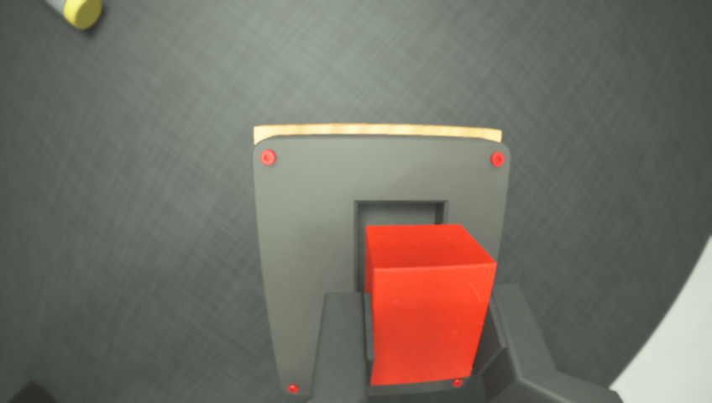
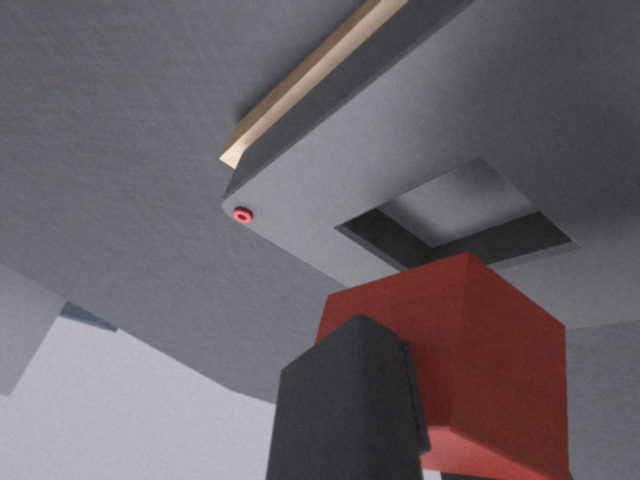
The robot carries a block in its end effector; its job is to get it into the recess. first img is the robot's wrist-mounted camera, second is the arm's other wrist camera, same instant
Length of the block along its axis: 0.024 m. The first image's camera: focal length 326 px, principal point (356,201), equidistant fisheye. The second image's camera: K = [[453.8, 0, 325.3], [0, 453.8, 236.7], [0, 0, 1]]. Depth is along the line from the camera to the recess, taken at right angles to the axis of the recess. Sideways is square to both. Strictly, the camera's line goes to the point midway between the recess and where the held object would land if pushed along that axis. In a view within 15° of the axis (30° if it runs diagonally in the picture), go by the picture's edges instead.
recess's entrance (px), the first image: (399,255)
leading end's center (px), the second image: (436,307)
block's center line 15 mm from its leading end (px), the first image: (421,310)
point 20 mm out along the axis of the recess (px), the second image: (435,334)
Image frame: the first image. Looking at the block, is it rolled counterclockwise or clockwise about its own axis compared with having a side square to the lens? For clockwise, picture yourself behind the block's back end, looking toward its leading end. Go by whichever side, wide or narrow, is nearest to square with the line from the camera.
clockwise
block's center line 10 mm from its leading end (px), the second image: (429,362)
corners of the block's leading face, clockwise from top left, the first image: (365,225), (459,223), (445,321), (363,326)
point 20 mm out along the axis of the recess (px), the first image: (411,288)
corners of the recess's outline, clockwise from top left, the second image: (340,228), (479,161), (573,246), (426,286)
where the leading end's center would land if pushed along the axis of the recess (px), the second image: (445,235)
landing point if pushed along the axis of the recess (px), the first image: (401,255)
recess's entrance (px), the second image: (447,236)
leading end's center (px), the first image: (410,279)
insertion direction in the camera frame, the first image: [-0.03, -0.27, 0.96]
